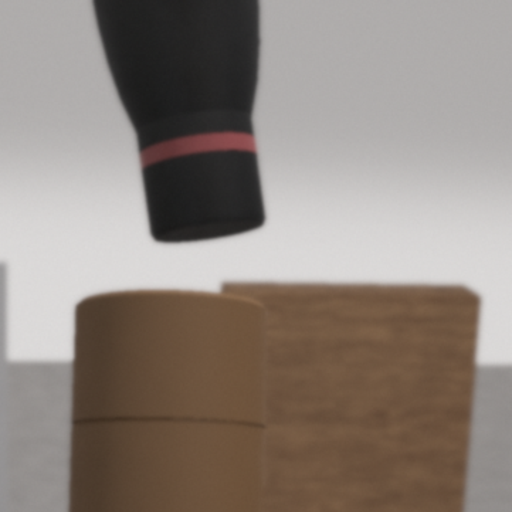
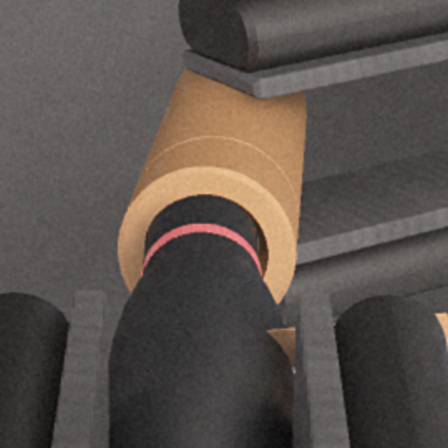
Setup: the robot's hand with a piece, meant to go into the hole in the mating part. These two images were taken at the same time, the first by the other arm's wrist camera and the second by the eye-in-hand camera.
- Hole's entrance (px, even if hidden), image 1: [171, 304]
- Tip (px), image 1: [208, 232]
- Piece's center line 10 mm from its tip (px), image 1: [189, 92]
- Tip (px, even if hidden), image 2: [201, 244]
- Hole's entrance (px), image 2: [206, 253]
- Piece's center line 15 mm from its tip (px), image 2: [201, 354]
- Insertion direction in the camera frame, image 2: [0.09, -0.22, 0.97]
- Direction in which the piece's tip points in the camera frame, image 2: [0.01, -0.36, 0.93]
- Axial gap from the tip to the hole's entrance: 5.1 mm
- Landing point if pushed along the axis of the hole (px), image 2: [207, 221]
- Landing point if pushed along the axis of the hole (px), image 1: [207, 304]

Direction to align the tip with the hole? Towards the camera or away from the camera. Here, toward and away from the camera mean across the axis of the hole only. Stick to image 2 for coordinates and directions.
Away

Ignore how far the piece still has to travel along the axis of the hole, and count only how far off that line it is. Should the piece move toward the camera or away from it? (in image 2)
away

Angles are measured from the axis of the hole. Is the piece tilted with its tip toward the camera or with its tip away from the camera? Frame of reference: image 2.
It's tilted 8° with its tip toward the camera.

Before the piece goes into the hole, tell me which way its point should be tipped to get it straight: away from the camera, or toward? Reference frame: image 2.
Away

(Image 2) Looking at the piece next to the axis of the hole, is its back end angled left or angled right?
Right

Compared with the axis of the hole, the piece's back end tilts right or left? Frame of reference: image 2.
Right

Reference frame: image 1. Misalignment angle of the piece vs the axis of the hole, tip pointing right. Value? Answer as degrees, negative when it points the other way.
9

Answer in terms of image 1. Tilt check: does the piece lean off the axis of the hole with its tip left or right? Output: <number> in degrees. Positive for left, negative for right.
-9
